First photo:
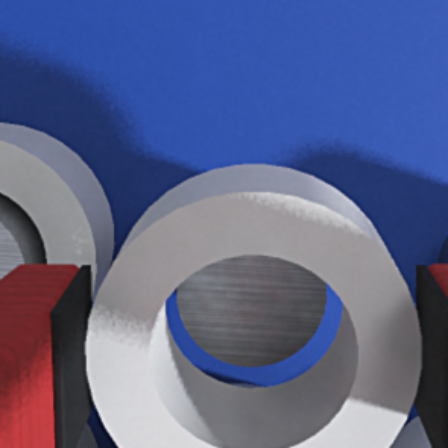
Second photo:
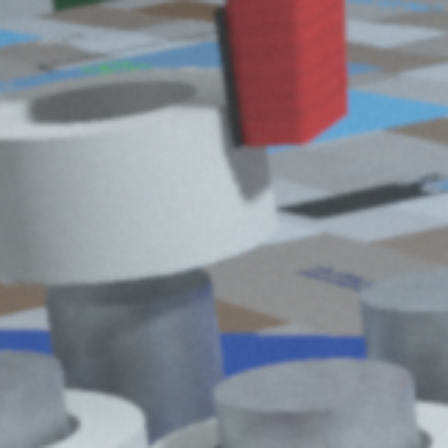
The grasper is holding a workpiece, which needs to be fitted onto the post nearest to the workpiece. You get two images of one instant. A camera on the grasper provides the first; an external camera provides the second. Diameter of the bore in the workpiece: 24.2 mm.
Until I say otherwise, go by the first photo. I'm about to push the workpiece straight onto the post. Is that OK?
Yes. It's lined up and straight, so slide it straight on.
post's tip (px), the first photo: [251, 294]
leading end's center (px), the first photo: [253, 303]
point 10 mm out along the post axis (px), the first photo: [252, 316]
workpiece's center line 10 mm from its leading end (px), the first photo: [253, 329]
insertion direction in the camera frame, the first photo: [-0.01, -0.11, 0.99]
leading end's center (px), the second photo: [124, 244]
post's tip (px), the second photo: [127, 285]
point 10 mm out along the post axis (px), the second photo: [117, 209]
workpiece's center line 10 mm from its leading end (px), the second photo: [113, 168]
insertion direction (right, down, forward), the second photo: [0.15, 0.99, 0.09]
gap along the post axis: 5 mm
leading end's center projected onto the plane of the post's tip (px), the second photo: [130, 284]
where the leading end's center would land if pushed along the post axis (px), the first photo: [253, 292]
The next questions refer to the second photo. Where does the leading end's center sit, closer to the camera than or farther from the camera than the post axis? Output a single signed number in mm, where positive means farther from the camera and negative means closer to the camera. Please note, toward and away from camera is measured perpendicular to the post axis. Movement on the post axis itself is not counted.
0
